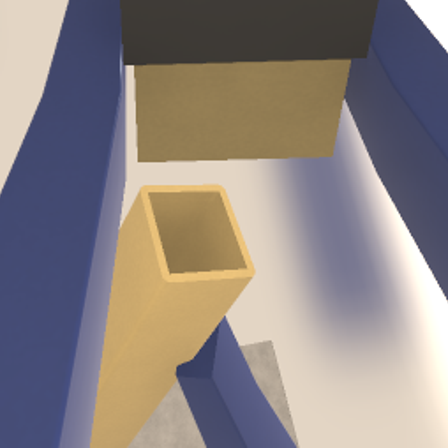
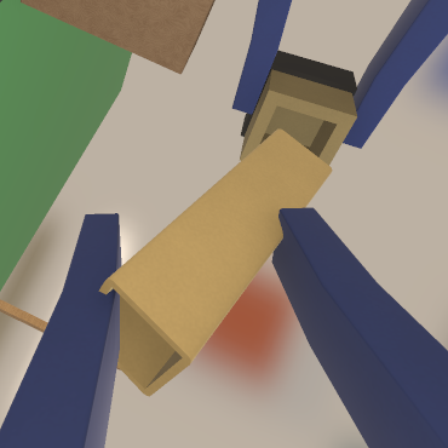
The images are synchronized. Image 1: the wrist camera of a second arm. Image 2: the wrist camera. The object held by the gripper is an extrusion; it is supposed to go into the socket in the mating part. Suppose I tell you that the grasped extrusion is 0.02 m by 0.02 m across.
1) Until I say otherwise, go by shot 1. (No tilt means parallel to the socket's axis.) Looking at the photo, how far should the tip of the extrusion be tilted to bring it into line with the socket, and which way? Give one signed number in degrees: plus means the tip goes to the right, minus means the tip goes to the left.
-20°
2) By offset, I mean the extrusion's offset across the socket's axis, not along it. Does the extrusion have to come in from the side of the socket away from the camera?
No
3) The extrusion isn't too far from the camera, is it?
No, it isn't.
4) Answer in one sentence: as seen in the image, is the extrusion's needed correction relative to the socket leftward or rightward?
Its needed correction is rightward.
